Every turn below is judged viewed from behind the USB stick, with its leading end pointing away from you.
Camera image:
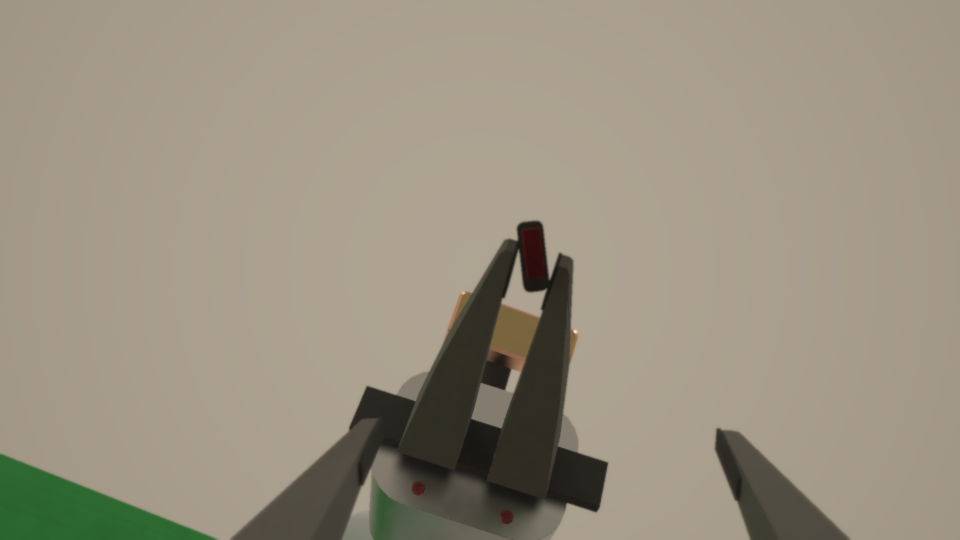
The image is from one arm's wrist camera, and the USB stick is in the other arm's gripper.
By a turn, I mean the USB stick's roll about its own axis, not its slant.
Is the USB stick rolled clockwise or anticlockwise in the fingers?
clockwise
